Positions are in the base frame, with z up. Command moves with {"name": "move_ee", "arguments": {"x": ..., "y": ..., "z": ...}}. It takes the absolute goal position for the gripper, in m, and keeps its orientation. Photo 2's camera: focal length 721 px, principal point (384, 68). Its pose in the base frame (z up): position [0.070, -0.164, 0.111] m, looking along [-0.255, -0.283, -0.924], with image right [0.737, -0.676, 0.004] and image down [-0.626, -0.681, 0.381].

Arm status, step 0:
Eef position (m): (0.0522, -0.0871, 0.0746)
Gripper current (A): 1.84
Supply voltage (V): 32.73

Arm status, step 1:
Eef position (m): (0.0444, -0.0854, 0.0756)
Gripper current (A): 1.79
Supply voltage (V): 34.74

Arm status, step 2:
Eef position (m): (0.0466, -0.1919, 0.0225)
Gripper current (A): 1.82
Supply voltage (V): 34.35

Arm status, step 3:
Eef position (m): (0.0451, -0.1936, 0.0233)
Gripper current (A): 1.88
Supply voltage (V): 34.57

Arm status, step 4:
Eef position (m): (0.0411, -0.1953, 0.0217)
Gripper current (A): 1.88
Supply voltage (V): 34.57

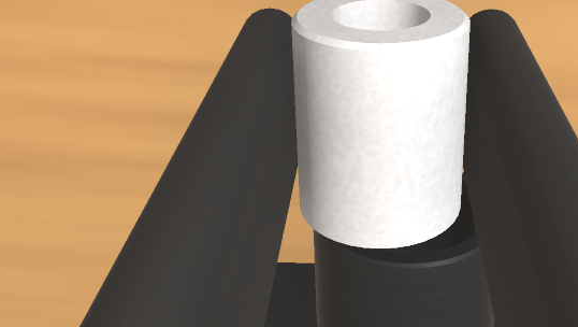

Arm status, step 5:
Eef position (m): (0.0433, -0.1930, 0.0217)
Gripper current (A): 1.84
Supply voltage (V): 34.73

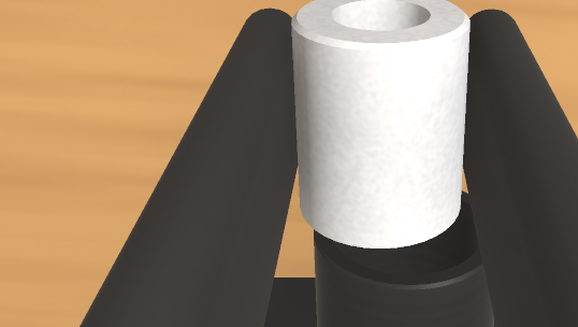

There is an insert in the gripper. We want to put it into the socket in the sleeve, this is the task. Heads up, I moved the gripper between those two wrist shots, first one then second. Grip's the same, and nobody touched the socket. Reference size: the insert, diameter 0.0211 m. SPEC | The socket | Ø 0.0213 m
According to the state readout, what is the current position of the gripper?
(0.0433, -0.1930, 0.0217)
